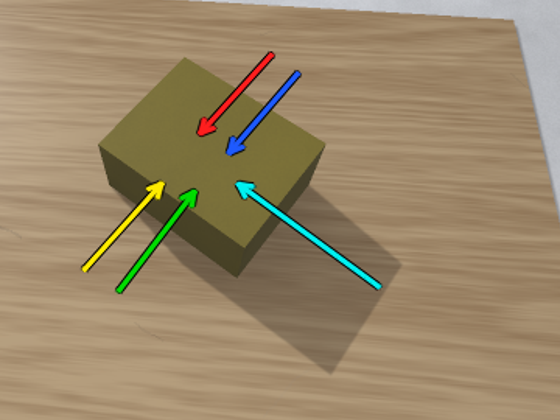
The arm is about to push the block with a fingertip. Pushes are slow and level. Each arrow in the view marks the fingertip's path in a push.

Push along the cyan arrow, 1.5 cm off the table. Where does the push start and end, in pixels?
From (378, 286) to (238, 184)

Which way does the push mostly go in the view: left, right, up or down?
left

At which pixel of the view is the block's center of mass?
(210, 165)

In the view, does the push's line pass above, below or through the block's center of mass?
Through it

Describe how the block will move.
It slides along with almost no turn.
